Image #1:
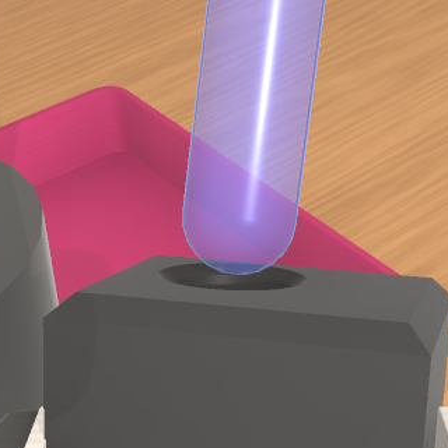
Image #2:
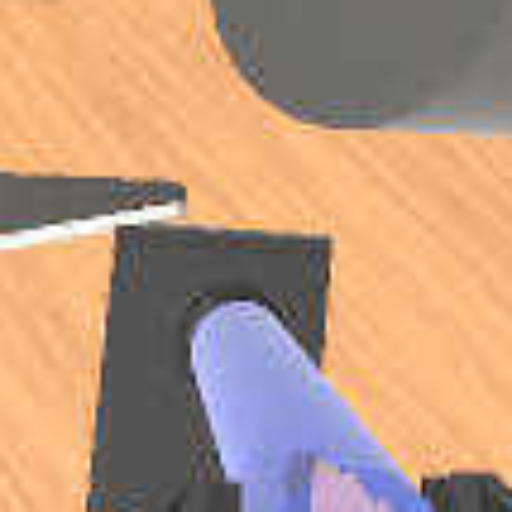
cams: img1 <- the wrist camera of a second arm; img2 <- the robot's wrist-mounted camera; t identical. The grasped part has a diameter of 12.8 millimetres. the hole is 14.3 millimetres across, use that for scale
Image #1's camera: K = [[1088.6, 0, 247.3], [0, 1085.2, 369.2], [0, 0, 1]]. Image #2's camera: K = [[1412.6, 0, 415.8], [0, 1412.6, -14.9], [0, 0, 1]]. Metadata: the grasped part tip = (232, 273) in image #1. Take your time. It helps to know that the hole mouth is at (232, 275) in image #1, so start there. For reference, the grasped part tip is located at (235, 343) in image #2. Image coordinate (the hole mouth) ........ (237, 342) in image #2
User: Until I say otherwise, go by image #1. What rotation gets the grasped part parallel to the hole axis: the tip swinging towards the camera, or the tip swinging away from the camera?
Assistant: Away
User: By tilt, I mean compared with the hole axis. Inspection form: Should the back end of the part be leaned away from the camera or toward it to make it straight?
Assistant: The back end should be leaned 7° toward the camera.
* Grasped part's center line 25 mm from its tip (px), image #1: (260, 47)
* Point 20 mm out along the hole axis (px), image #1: (239, 93)
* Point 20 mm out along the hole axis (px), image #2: (227, 357)
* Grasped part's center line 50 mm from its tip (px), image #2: (275, 416)
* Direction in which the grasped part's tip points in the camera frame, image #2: [-0.21, 0.10, 0.97]
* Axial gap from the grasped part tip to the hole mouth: 0.0 cm
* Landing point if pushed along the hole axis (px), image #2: (235, 343)
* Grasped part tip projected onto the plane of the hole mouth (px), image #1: (232, 276)
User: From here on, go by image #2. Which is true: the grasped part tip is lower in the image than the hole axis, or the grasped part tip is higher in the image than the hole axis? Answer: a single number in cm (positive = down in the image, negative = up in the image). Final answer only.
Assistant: 0.0
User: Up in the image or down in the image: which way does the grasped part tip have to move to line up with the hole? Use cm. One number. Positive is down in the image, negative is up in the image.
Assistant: 0.0
